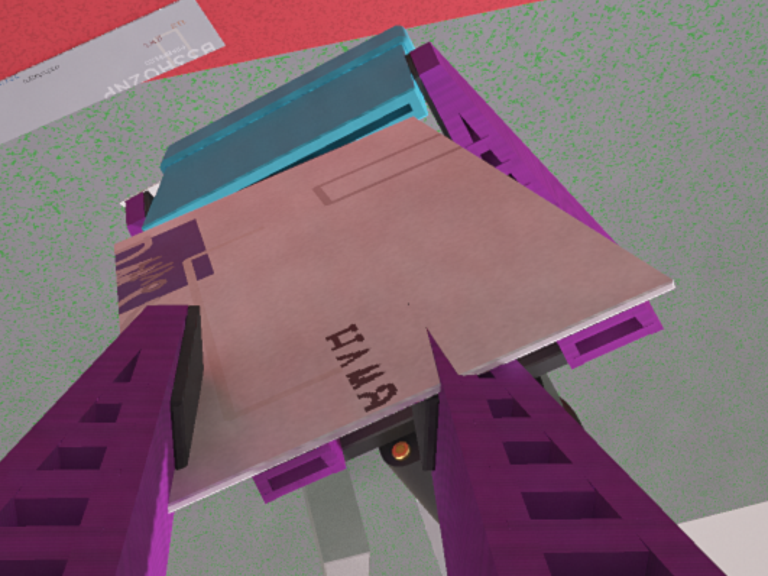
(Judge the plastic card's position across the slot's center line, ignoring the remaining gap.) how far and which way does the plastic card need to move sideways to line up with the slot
2.5 mm right
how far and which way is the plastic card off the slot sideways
2.5 mm left
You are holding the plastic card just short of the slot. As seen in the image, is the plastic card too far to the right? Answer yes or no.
No
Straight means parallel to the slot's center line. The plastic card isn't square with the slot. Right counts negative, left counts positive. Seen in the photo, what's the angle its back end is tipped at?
-11°
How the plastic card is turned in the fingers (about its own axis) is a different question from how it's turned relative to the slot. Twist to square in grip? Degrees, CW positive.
+21°
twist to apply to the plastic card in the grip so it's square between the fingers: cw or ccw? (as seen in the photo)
cw
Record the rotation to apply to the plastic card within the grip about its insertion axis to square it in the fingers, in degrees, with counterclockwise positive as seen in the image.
-21°
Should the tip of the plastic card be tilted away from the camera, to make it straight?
No
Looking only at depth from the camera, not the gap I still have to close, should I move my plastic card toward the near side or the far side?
Toward the far side.
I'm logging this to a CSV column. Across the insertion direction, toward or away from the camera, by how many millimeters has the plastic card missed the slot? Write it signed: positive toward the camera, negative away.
6.6
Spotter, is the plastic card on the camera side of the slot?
Yes
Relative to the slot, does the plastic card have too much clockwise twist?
Yes.
